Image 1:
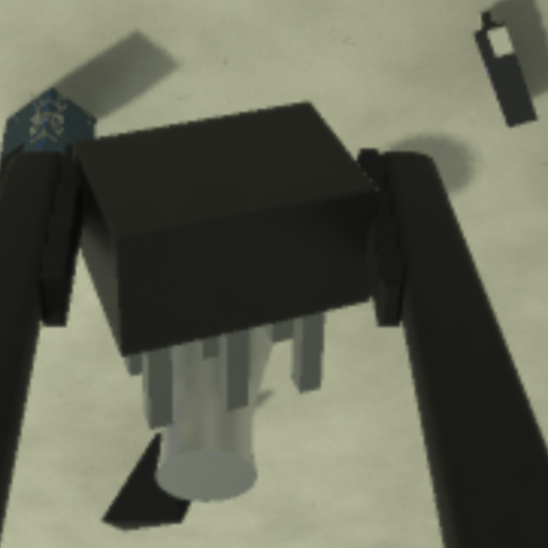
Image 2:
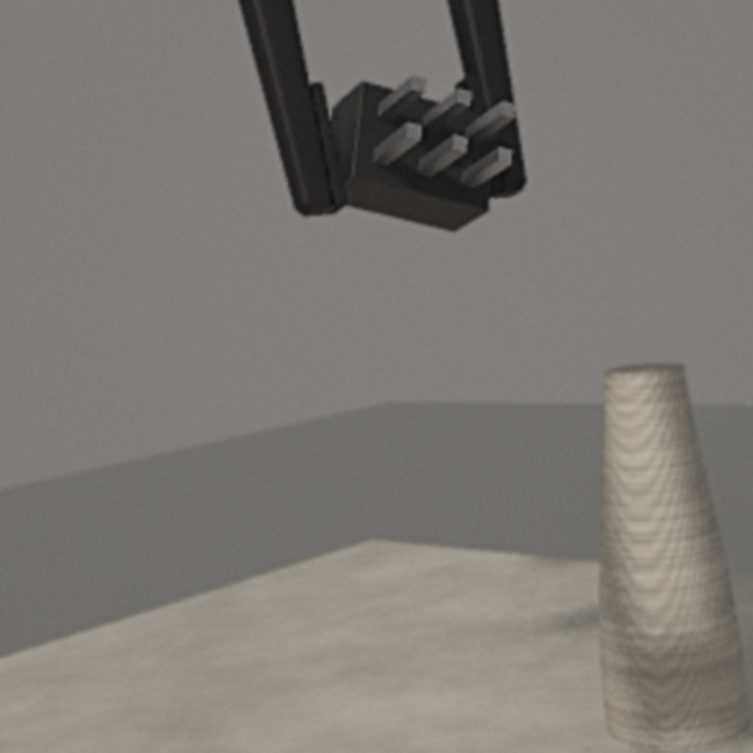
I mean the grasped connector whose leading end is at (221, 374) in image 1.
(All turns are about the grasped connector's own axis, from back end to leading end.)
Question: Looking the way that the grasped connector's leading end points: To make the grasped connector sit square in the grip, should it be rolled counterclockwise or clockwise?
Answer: clockwise
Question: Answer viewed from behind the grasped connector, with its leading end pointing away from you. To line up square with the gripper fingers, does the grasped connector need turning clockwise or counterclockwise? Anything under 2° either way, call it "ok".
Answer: clockwise
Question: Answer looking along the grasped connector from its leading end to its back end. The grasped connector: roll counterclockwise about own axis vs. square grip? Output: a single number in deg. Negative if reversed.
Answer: -19
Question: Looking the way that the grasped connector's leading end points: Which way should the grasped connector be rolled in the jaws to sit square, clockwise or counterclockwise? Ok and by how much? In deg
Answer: clockwise, 19°
